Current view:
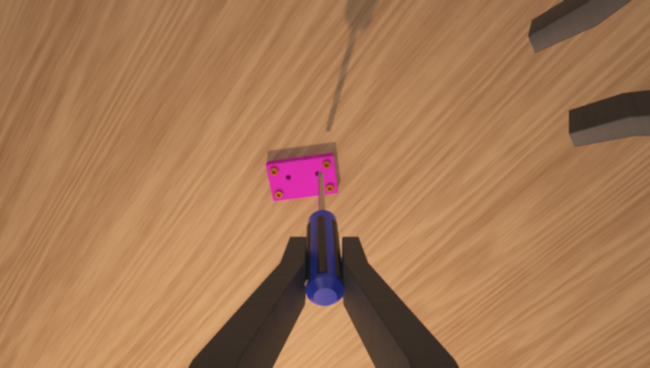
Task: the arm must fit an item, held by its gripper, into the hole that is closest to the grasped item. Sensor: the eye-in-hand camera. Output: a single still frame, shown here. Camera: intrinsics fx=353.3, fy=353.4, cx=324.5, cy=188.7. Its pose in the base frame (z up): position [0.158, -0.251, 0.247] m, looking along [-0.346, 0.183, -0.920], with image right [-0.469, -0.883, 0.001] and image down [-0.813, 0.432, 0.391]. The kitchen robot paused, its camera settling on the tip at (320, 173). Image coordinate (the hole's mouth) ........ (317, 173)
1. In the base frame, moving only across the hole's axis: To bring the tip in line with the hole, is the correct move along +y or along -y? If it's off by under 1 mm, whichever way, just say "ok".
+y

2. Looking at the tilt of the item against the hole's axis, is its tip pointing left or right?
left

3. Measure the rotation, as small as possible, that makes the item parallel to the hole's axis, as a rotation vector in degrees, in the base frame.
[0, 3, 0]

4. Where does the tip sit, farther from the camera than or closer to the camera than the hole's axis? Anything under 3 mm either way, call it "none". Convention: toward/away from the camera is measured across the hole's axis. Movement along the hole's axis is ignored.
closer

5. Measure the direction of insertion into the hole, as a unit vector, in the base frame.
[0.00, 0.00, -1.00]

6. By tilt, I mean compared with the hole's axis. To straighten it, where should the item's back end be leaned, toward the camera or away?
It should be leaned toward the camera.

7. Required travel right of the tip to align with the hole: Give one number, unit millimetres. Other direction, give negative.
-2.0

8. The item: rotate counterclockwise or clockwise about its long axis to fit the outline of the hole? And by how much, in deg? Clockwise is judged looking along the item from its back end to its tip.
Can't tell exactly from this view: somewhere between 2.0° counterclockwise and 50.0° counterclockwise. I'd look again from closer, or from another side.
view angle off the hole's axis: 20.5°
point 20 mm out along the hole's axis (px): (317, 184)
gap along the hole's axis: 15.3 mm
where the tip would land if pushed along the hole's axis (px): (320, 165)
